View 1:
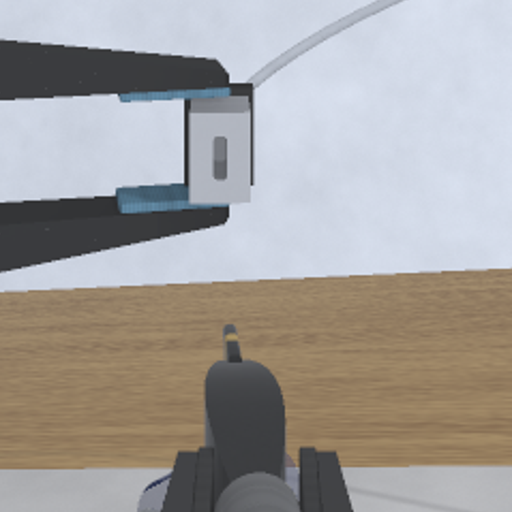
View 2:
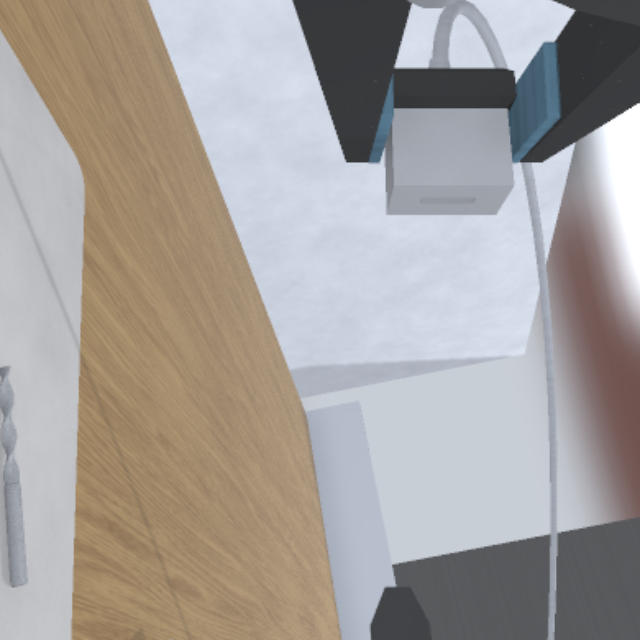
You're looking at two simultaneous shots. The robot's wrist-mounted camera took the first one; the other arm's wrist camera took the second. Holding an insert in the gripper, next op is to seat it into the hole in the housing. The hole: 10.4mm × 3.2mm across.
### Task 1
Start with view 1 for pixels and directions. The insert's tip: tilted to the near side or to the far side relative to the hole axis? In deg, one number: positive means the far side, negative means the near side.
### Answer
2
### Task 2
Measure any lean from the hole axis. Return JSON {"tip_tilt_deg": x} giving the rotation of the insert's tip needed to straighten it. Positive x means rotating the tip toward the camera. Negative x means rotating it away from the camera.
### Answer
{"tip_tilt_deg": 2}
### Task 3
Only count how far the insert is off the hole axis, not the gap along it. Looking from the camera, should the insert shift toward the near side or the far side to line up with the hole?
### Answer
Near side
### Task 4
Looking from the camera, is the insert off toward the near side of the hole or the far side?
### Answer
Far side
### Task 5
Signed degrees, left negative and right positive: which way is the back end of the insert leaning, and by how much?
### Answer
+3°
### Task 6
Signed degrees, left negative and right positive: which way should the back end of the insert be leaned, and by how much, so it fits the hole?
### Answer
-3°
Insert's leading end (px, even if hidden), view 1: (227, 339)
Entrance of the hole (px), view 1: (220, 158)
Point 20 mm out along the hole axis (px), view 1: (222, 186)
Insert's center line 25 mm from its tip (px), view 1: (238, 407)
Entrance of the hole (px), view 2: (447, 200)
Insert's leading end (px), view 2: (397, 586)
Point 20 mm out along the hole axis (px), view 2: (454, 304)
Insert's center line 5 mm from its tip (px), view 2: (399, 621)
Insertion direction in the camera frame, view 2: [0.00, -0.95, 0.32]
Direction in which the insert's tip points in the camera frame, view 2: [-0.05, -0.96, 0.28]
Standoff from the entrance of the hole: 65.9 mm
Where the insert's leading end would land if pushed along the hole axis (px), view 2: (384, 200)
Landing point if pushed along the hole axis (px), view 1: (220, 207)
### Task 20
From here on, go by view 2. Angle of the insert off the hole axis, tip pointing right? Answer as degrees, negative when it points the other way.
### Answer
-2
